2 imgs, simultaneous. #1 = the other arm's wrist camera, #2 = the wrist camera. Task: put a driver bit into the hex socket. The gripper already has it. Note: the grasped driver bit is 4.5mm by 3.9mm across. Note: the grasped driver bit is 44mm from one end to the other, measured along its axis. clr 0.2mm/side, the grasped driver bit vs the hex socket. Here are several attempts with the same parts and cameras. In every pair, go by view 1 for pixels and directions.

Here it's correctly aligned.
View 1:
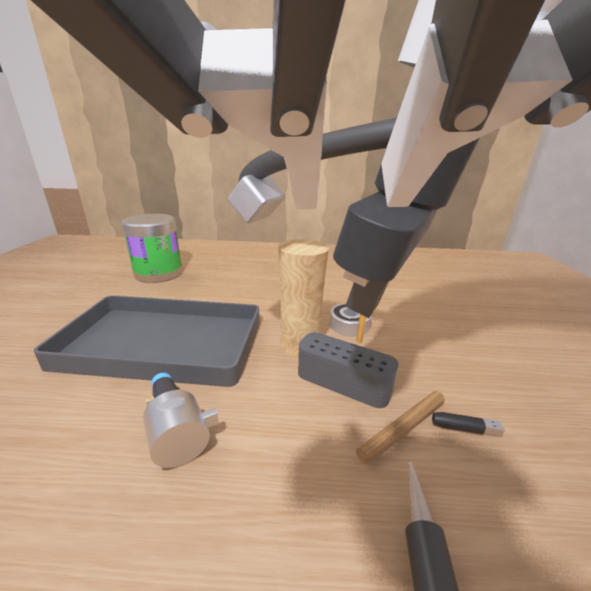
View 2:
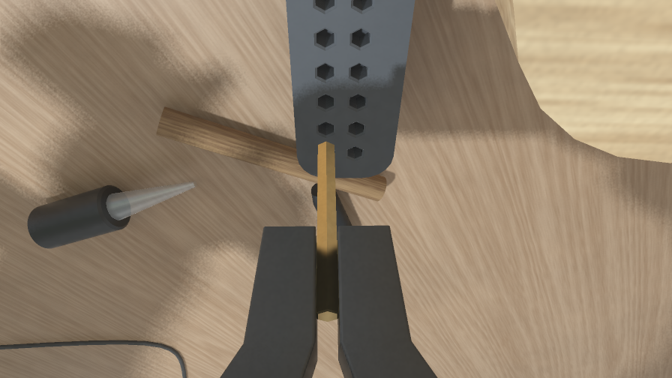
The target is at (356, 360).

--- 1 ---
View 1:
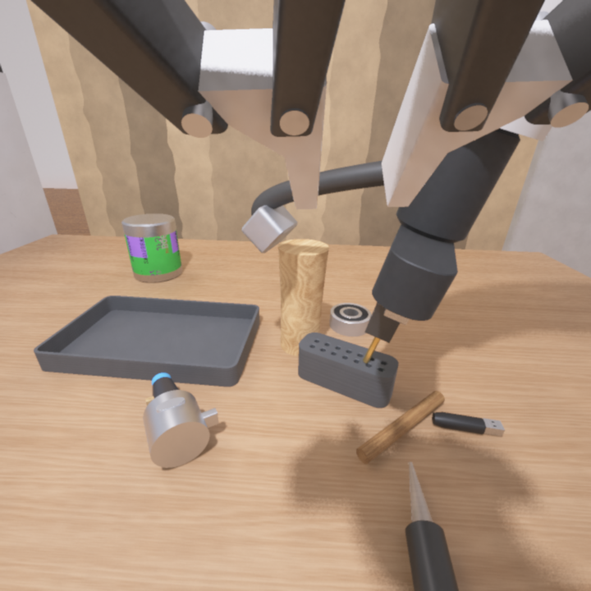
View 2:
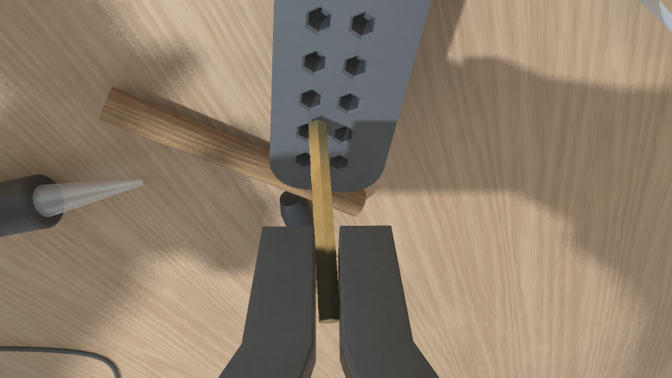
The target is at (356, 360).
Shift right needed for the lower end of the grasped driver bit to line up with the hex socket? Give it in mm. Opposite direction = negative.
-6

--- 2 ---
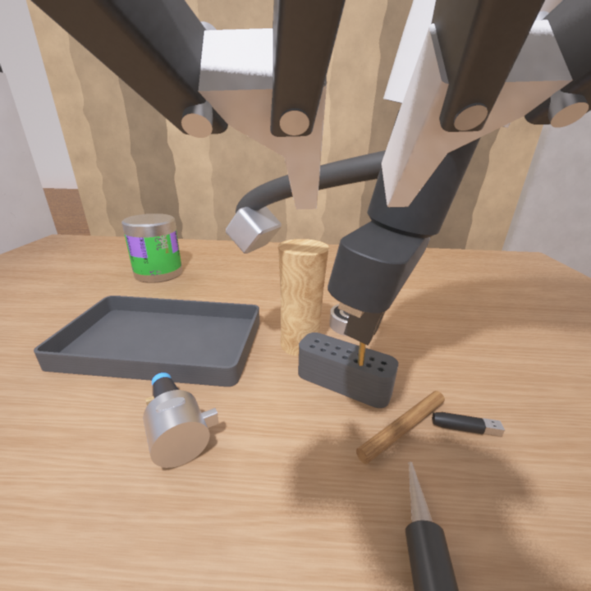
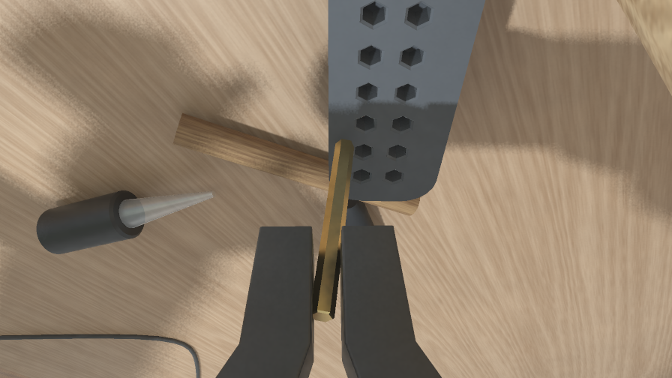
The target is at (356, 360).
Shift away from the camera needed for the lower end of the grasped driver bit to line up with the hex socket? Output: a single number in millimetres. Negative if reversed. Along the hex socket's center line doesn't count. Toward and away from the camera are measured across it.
6
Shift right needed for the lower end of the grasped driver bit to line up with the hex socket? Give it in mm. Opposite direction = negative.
-3

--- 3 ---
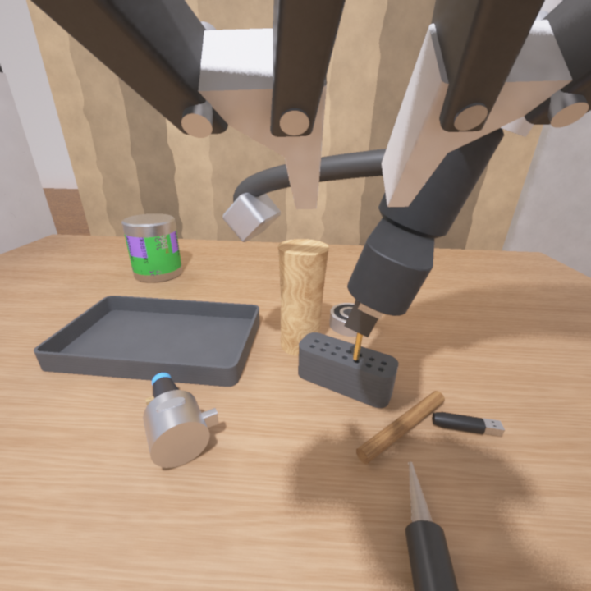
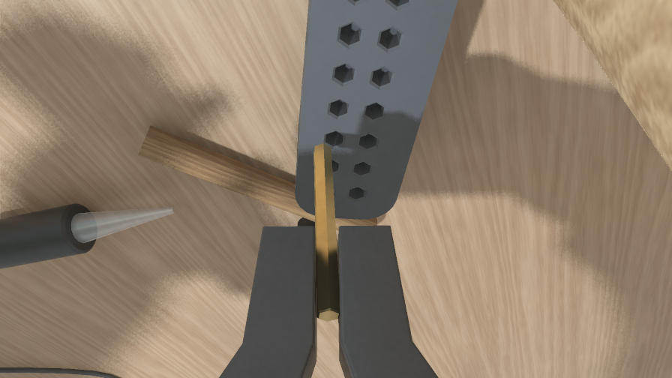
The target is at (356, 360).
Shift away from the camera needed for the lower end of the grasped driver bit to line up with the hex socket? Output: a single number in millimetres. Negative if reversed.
3
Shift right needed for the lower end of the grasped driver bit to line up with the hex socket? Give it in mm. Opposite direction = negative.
1
